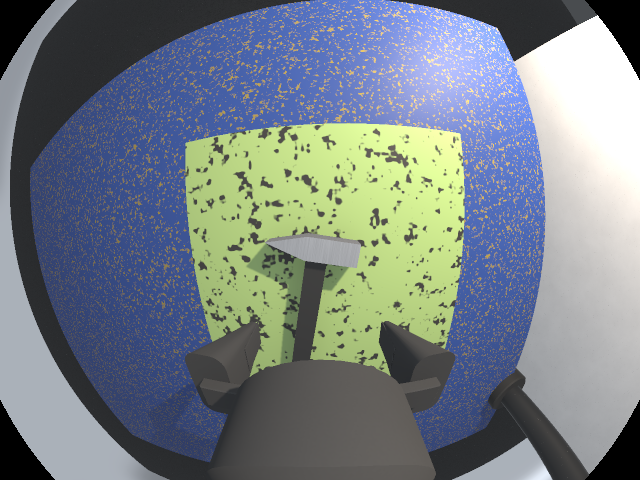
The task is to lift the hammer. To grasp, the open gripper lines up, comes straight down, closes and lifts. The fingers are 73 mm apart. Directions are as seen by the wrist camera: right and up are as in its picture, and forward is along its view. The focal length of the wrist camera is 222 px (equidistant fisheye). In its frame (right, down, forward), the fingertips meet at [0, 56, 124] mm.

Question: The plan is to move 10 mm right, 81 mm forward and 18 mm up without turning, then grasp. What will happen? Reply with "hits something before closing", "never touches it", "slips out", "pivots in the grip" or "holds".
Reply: holds
